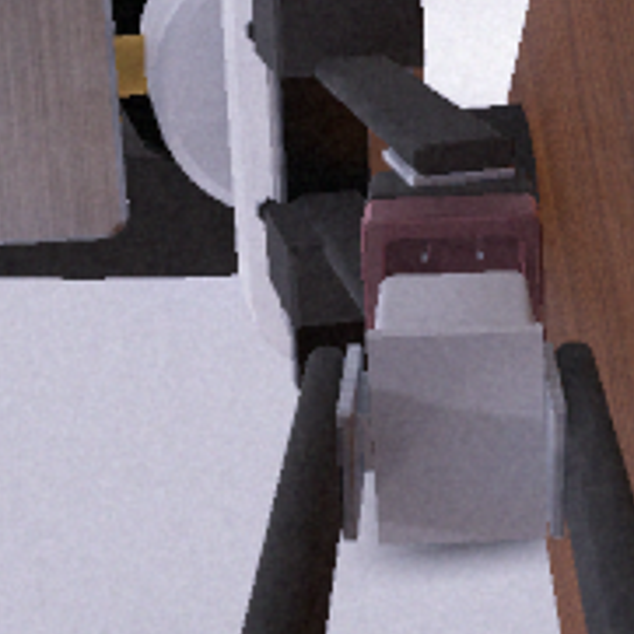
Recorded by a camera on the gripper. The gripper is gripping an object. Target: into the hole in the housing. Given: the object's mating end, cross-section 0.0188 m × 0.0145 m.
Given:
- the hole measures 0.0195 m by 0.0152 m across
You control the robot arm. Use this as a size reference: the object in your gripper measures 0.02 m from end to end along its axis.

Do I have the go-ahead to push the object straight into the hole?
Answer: Yes. It's lined up and straight, so slide it straight in.
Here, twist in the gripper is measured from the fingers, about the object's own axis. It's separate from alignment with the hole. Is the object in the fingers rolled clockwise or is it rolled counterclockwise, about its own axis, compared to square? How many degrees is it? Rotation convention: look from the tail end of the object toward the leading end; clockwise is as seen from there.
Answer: Counterclockwise, 1°
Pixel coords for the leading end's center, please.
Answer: [456, 360]
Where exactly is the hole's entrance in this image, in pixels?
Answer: [455, 322]
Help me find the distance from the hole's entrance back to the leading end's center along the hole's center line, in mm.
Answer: 11.1 mm
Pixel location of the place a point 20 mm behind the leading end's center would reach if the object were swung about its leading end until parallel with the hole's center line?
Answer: [459, 442]
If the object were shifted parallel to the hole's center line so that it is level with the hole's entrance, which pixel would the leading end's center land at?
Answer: [455, 323]
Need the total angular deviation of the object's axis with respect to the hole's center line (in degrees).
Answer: 0°
